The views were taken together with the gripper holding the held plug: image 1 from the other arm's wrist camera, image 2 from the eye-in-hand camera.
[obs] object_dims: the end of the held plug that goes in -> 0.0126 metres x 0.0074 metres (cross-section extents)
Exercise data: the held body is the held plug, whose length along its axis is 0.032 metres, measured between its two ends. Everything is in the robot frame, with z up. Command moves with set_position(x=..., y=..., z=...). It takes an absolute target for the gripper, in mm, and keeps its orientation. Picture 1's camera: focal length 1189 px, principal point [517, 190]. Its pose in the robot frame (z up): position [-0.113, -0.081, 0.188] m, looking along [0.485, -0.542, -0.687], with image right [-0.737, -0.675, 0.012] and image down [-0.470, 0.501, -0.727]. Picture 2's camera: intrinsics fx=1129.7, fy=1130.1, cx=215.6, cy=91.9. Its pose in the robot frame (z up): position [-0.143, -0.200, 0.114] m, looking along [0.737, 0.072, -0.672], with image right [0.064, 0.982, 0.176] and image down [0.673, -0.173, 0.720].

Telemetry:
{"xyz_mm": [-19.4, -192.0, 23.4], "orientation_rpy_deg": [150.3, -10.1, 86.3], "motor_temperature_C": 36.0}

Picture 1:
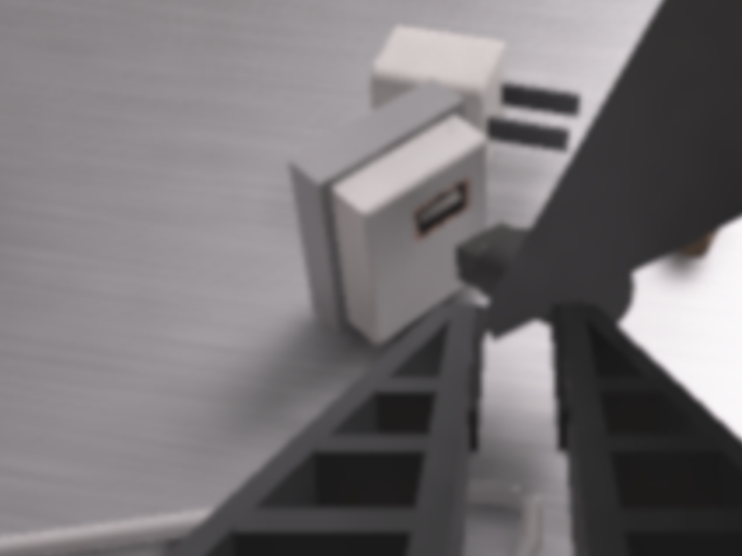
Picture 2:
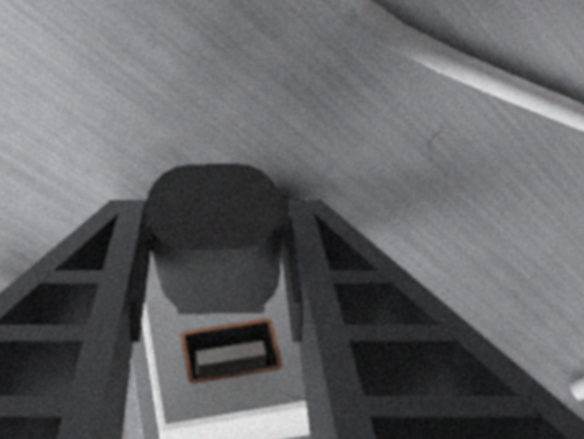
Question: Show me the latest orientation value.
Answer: [150.3, -10.1, 86.3]
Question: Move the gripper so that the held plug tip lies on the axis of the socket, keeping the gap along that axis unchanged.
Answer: set_position(x=-19.4, y=-191.4, z=28.1)
